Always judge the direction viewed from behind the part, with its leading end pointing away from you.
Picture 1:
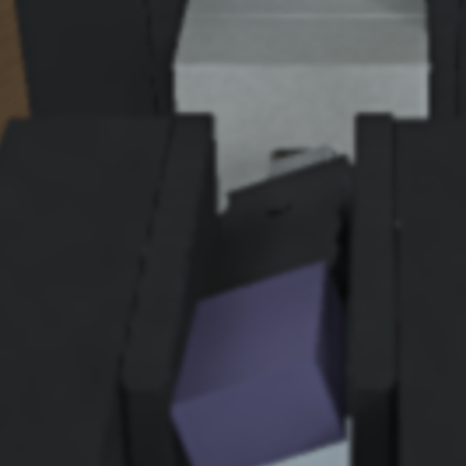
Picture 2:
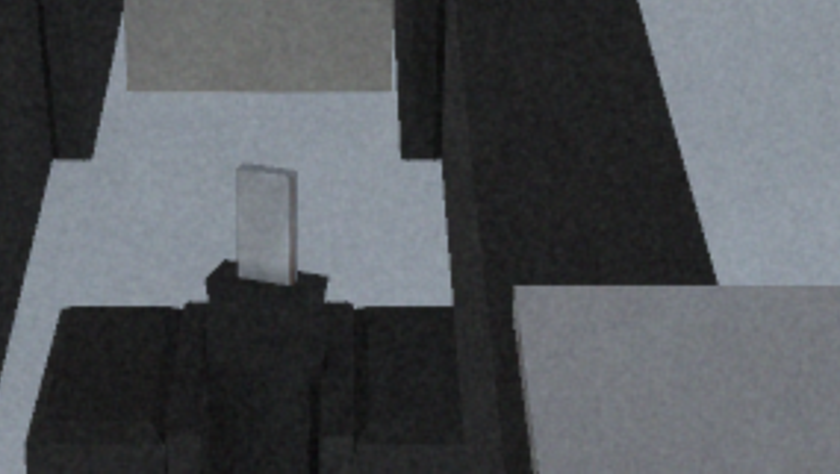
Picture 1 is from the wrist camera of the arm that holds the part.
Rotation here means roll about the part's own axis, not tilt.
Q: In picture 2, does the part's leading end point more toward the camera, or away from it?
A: toward

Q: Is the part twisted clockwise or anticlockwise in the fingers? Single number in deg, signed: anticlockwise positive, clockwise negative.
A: +19.0

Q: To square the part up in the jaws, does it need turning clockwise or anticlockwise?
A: clockwise

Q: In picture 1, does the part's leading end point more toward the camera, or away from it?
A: away
